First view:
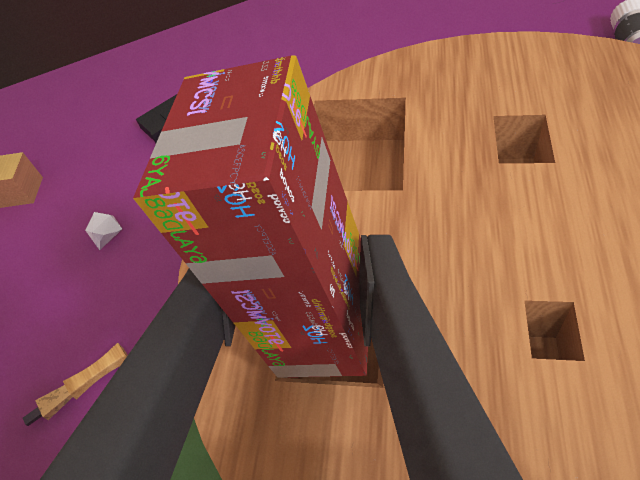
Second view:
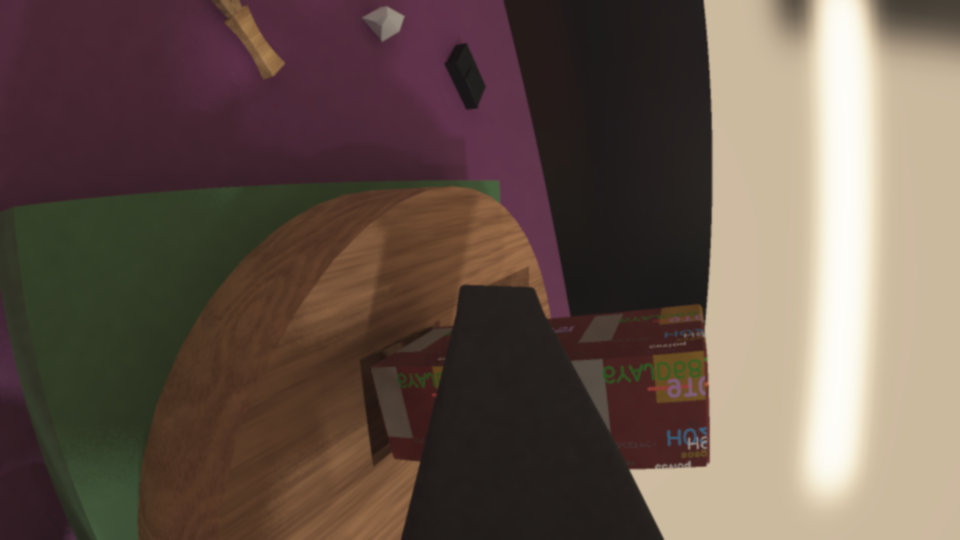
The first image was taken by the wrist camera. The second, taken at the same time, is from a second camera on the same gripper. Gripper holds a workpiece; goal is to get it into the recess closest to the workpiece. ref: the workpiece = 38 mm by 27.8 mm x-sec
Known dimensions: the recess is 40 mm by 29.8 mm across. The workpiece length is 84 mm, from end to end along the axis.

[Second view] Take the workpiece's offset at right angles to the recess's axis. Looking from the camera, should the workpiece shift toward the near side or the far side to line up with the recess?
Far side
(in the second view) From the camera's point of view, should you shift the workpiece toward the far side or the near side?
The far side
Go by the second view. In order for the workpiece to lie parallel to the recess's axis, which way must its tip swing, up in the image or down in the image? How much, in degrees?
Up, 8 deg
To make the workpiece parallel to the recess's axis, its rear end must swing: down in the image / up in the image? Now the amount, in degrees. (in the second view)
Down, 8 deg
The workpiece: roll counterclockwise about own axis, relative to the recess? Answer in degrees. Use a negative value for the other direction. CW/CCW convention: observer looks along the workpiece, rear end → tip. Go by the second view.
1
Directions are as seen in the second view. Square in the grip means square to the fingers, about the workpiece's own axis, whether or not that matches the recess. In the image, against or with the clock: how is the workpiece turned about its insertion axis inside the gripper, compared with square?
with the clock
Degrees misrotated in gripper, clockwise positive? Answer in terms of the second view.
+6°
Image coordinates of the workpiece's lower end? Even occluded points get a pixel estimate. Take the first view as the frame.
[327, 322]
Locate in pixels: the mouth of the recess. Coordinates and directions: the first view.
[335, 320]
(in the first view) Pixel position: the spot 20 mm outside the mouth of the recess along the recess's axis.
[327, 289]
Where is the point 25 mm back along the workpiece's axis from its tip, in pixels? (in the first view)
[304, 278]
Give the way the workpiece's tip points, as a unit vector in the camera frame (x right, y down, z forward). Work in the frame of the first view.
[0.27, 0.61, 0.74]
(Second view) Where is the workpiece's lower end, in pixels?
[414, 388]
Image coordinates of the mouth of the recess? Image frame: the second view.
[408, 388]
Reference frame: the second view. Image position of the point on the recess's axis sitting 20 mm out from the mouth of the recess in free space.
[465, 398]
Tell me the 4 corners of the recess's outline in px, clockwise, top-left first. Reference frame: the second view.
[364, 363], [437, 326], [442, 406], [376, 458]
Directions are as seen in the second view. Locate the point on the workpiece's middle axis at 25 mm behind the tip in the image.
[490, 388]
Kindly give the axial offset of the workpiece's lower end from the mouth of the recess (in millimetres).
4.3 mm
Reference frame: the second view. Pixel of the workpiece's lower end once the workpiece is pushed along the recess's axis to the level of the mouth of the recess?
[402, 386]
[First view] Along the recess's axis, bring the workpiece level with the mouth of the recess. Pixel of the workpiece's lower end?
[329, 328]
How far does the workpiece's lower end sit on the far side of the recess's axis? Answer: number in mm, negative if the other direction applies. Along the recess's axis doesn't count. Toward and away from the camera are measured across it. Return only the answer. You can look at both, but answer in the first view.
-2.2
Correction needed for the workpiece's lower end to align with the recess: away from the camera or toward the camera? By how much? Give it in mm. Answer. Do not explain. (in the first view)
Away, 2.2 mm
